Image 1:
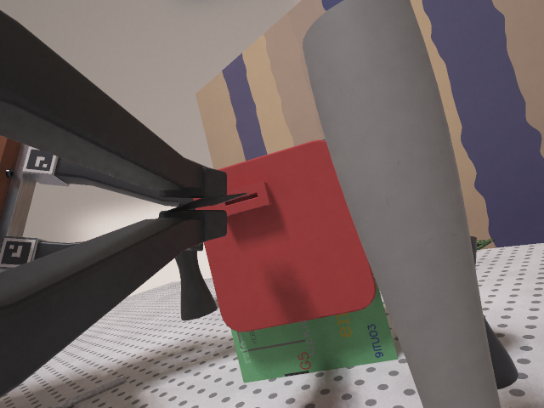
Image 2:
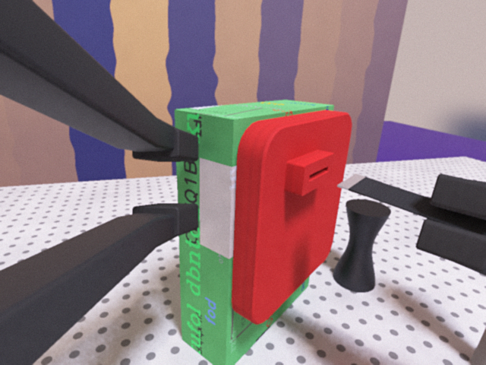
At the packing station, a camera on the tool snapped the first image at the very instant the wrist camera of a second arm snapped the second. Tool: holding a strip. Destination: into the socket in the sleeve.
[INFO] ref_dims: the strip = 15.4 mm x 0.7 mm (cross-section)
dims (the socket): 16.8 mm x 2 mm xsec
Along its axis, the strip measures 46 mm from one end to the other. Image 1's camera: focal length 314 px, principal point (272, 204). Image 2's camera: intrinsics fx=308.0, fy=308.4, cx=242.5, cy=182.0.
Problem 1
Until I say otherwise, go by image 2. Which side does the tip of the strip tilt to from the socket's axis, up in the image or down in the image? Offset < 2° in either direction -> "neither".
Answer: up
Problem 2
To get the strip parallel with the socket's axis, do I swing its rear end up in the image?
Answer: yes
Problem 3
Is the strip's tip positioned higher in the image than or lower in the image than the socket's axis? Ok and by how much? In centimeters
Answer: 0.0 cm
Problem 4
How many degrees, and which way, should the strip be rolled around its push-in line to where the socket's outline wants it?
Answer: 3° clockwise.
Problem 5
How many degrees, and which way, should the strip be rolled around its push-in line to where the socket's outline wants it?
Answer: 3° clockwise.
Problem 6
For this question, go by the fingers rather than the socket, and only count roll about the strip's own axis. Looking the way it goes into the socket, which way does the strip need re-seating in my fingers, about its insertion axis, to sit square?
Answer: Clockwise
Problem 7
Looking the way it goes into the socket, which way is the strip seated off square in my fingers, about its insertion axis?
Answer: Counterclockwise
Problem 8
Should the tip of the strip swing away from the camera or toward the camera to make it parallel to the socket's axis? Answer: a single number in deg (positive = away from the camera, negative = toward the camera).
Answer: -2
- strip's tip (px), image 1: (233, 198)
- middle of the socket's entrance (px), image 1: (241, 199)
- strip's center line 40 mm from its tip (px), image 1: (191, 204)
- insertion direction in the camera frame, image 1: [0.20, 0.01, 0.98]
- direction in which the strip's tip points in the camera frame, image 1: [0.24, -0.07, 0.97]
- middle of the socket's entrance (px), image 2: (319, 173)
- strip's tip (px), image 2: (346, 179)
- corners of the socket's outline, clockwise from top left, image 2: (309, 175), (328, 166), (328, 171), (309, 181)
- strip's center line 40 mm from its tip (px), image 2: (475, 223)
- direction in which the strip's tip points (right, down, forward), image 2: [-0.74, -0.32, 0.59]
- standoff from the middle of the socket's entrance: 1.1 cm
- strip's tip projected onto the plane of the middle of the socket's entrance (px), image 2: (319, 172)
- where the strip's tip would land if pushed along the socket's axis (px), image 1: (241, 199)
